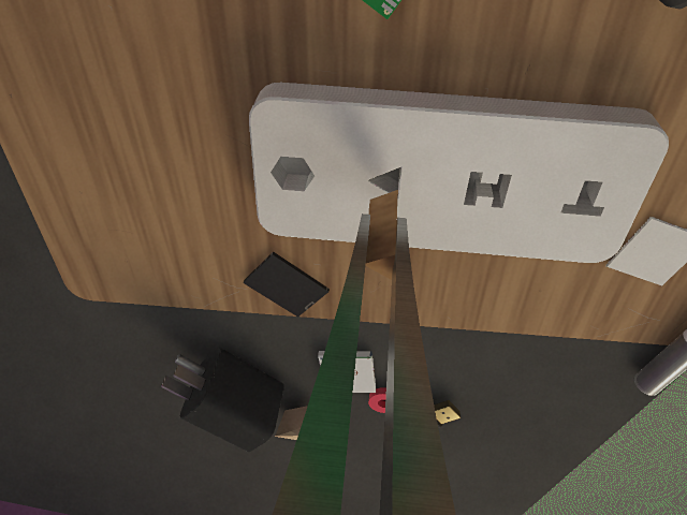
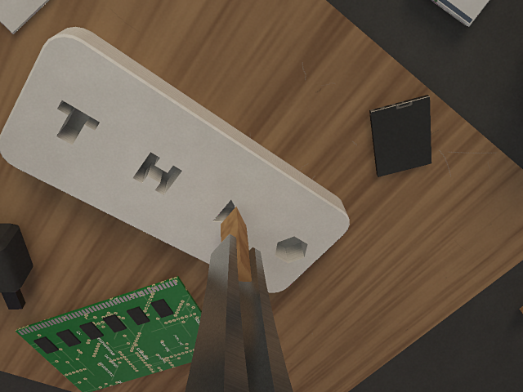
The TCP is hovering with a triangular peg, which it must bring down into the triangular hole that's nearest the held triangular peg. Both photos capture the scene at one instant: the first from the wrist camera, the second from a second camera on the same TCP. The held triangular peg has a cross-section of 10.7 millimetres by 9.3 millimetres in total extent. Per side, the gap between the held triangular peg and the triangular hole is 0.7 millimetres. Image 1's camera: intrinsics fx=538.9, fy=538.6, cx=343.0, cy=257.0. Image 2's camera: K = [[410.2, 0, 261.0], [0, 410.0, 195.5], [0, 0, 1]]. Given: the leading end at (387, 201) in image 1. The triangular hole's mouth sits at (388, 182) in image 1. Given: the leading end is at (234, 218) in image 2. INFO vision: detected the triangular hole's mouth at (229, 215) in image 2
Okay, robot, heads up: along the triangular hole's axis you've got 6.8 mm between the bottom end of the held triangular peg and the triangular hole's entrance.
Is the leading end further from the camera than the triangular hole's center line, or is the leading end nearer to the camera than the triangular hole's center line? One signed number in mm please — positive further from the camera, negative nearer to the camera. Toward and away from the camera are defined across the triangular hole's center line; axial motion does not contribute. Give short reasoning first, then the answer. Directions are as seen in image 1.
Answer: Image 1: leading end at (387, 201), triangular hole at (388, 182)
Image 2: leading end at (234, 218), triangular hole at (229, 215)
Let g be the gap along the axis, d the offset away from image 1's camera, and s the offset to the right in image 1
s ≈ -0.1 mm
In image 1 it looks 6.7 mm out along the axis: 0.54 g + 0.84 d = 6.7
In image 2 it looks 1.6 mm out along the axis: 0.58 g - 0.67 d - 0.46 s = 1.6
Solving: g = 6.8 mm, d = 3.6 mm
=> 3.6
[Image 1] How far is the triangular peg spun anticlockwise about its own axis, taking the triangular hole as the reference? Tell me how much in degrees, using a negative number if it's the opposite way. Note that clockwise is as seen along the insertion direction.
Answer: -1
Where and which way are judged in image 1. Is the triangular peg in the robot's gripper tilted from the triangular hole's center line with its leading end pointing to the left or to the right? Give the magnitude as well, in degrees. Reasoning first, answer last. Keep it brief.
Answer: Leading end at (387, 201)
30 mm back along its center line: (383, 259)
If it were straight, that would be at (384, 256)
The difference has a component of 0.2 px to the left
At about 3.24 px/mm, that's 0.2 / 3.24 = 0.1 mm
Its back end leans asin(0.1 / 30) = 0° that way
=> 0 degrees
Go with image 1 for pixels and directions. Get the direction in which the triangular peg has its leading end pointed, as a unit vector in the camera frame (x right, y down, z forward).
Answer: [0.10, -0.67, 0.73]
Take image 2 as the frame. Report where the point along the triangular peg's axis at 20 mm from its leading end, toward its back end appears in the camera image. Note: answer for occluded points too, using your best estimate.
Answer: (236, 249)
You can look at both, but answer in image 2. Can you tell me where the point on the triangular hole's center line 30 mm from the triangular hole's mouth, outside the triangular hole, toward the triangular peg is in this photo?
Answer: (230, 262)
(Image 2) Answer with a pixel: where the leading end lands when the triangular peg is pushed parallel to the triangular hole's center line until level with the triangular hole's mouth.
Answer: (234, 209)
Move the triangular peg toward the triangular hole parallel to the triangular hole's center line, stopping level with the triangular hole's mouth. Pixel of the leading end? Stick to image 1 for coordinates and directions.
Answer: (388, 190)
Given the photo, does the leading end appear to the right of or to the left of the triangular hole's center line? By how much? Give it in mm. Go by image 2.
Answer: 2.1 mm right
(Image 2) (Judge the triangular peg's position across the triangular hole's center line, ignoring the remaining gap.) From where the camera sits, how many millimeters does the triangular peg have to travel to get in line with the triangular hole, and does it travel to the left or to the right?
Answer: 2.1 mm, to the left
